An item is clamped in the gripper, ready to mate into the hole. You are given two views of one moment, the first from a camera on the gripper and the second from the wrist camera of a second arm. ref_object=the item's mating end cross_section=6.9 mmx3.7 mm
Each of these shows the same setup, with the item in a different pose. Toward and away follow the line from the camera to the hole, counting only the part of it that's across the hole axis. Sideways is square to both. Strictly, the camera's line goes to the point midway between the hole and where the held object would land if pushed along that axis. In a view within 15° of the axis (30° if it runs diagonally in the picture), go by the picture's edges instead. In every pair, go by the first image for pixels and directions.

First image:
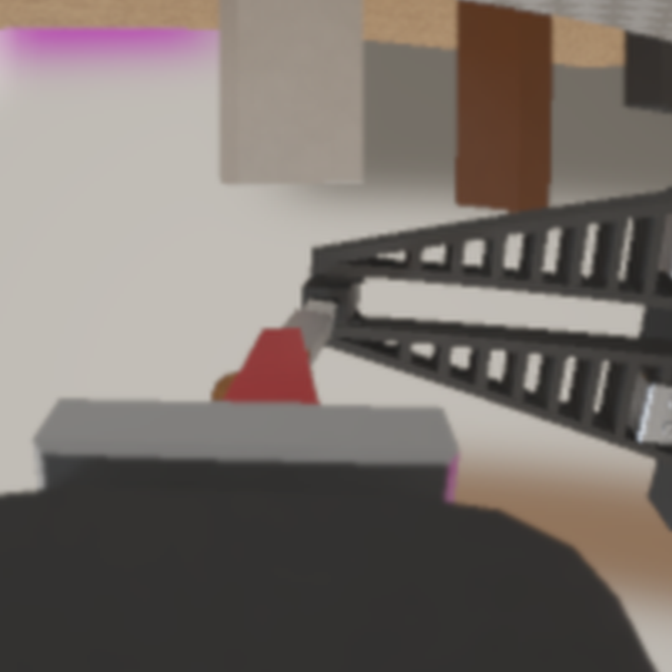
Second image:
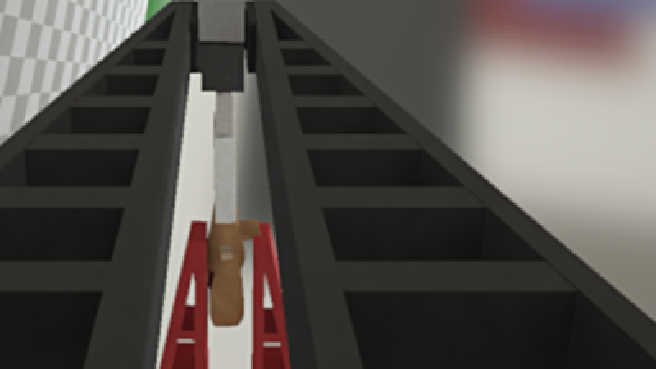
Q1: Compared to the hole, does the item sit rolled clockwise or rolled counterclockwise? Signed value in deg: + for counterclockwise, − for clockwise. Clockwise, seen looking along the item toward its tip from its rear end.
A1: -5
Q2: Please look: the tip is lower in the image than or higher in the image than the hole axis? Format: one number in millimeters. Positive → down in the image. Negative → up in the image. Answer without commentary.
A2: 0.0
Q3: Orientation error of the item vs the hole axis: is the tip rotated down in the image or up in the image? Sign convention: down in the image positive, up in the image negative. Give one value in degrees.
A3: 0
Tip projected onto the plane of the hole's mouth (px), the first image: [324, 305]

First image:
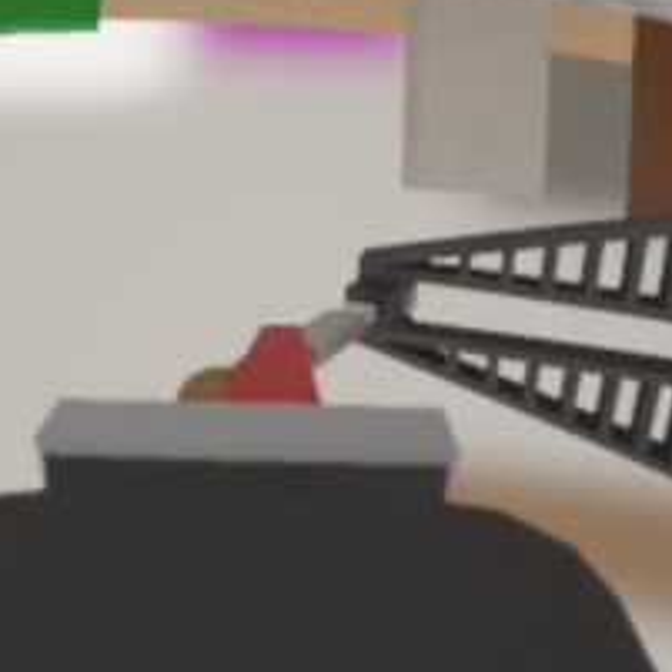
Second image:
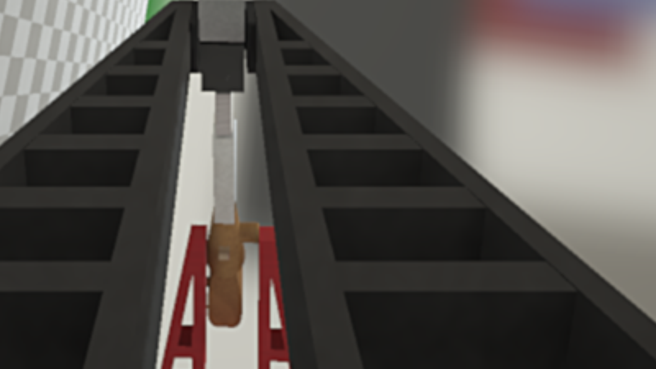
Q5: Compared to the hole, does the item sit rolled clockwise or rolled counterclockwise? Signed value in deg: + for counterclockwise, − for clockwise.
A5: 0
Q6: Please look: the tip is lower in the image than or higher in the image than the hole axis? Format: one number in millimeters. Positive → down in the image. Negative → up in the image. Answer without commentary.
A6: 0.0
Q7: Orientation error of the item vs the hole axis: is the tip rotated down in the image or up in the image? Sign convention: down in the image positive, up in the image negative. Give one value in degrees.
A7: 0
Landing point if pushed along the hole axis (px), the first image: [366, 307]

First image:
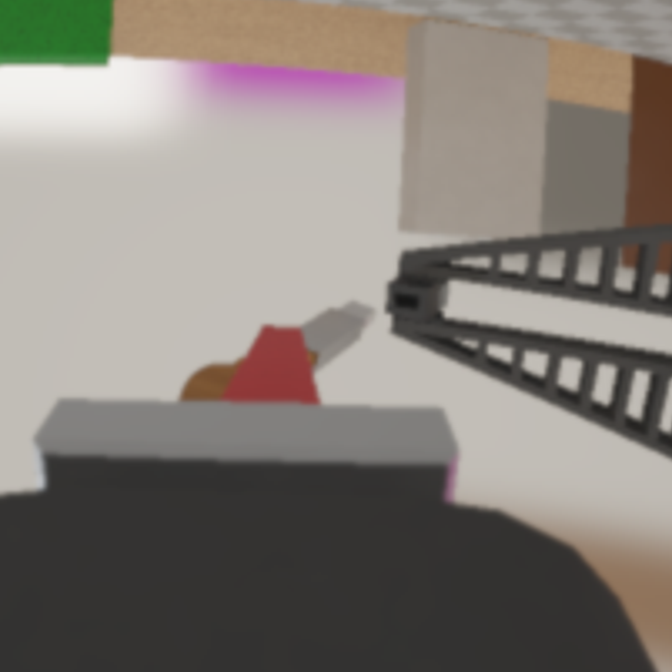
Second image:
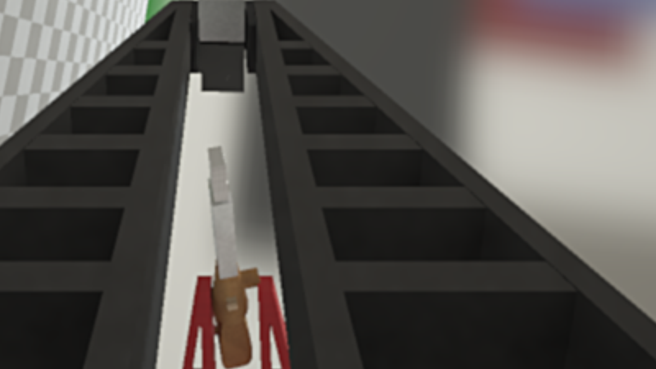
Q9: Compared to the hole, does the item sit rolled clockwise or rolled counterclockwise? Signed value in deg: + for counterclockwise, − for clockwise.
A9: -12
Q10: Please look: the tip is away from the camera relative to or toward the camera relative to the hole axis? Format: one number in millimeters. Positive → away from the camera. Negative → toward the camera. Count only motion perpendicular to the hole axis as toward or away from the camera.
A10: 1.1
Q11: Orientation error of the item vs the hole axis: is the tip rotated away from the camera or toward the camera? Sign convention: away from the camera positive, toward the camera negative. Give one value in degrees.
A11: -2
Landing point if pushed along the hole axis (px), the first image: [396, 292]

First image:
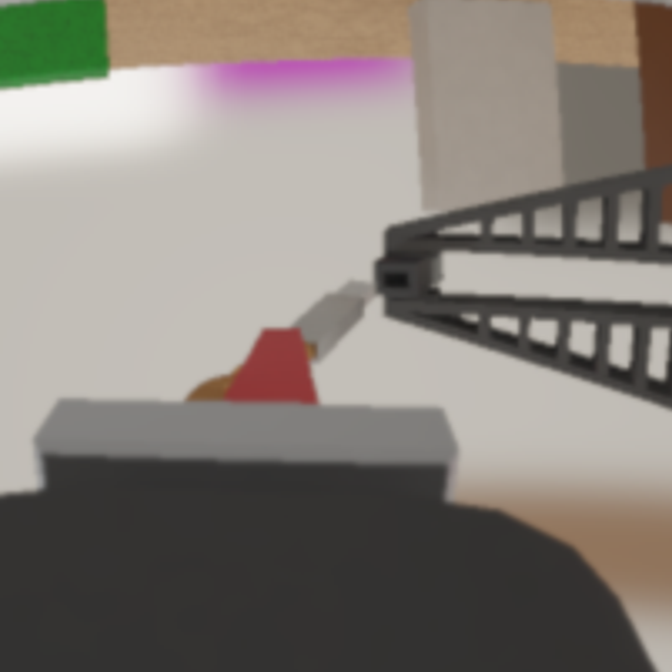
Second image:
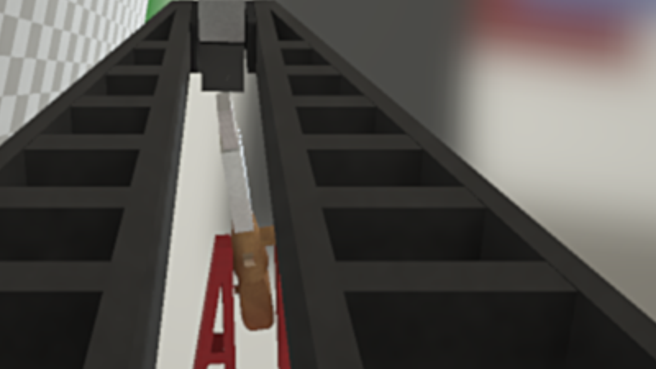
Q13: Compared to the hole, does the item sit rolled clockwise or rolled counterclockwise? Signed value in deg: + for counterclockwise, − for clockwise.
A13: -6
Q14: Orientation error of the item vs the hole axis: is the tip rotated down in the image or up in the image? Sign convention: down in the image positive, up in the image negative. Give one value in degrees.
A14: -7
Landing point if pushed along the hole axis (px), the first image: [378, 278]

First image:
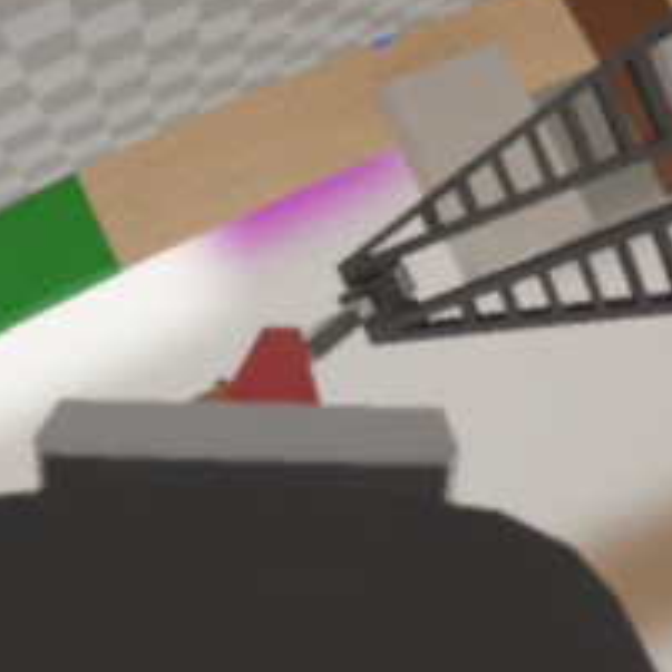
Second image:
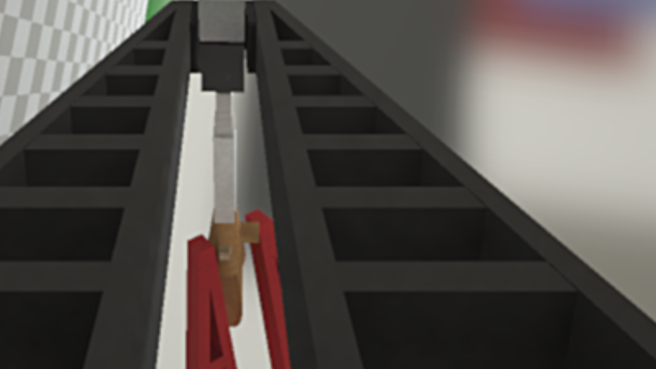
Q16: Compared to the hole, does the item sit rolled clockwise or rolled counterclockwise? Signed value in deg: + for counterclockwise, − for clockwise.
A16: 0
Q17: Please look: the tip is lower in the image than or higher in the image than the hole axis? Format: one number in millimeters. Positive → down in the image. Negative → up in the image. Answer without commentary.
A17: 0.1
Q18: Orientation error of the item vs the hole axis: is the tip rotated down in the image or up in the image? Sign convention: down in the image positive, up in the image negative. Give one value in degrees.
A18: 0
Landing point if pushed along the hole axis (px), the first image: [363, 305]

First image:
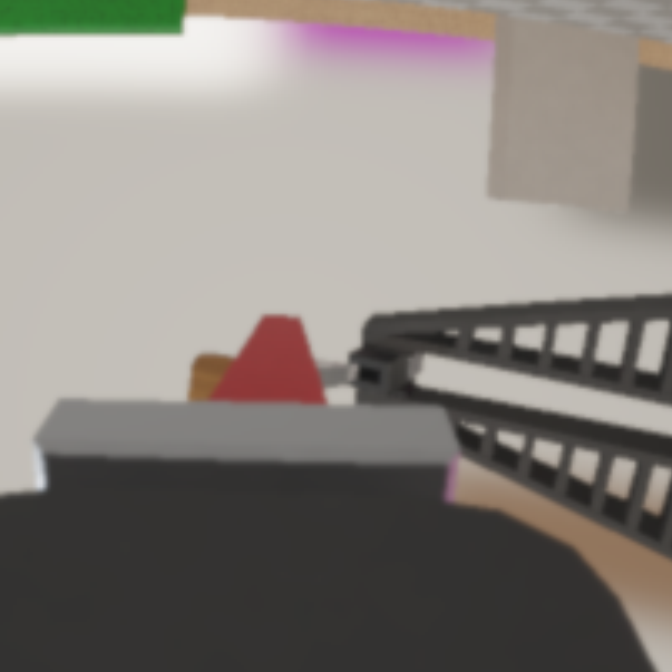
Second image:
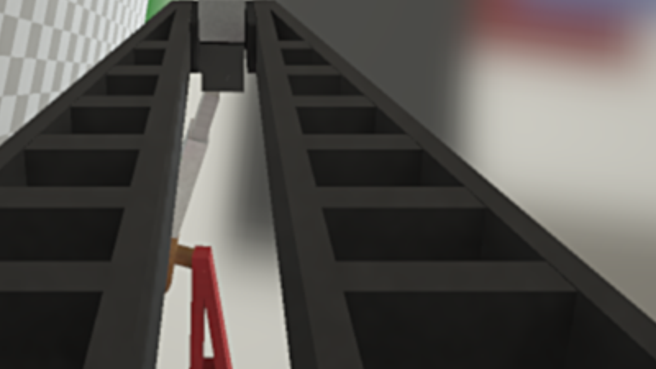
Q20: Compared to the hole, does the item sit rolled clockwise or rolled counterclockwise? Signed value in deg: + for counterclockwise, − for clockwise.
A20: 1
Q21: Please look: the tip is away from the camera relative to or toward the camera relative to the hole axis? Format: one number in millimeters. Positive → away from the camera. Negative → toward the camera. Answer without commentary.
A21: 0.9
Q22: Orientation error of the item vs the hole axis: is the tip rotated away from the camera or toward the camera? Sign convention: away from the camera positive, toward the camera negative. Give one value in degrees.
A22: 19
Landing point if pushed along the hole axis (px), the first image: [356, 362]
